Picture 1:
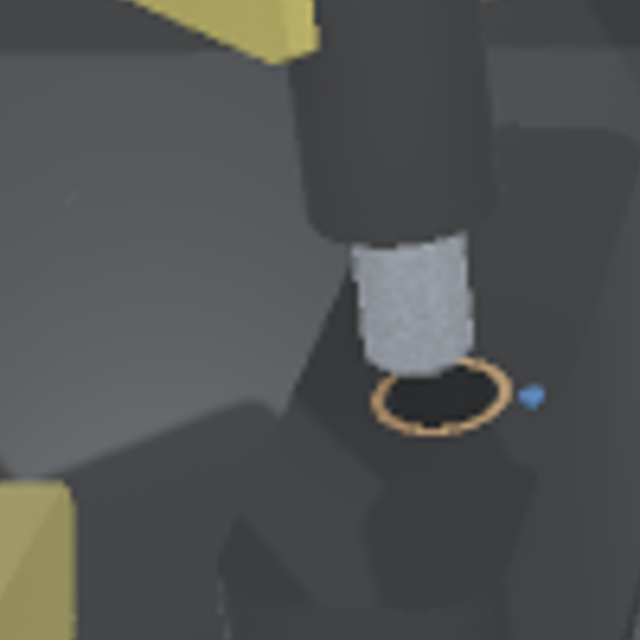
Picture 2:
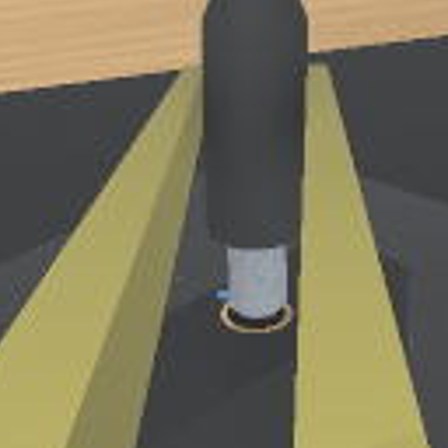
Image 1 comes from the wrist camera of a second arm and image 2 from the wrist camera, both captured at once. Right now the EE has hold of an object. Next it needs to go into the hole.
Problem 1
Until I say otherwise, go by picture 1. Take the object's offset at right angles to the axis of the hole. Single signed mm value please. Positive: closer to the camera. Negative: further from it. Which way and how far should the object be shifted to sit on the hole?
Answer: 2.0

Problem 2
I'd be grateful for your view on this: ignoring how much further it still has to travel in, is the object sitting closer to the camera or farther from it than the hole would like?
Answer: farther

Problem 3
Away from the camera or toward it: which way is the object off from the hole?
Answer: away

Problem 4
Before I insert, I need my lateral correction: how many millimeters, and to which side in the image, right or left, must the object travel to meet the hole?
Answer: 1.3 mm, right

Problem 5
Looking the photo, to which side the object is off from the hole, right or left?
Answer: Left

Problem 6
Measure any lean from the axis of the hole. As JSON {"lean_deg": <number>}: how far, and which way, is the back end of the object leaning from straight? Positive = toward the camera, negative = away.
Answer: {"lean_deg": -3.3}

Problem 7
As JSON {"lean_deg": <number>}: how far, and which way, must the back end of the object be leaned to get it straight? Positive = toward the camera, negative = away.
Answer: {"lean_deg": 3.3}

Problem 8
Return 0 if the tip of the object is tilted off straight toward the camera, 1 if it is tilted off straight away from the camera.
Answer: 0
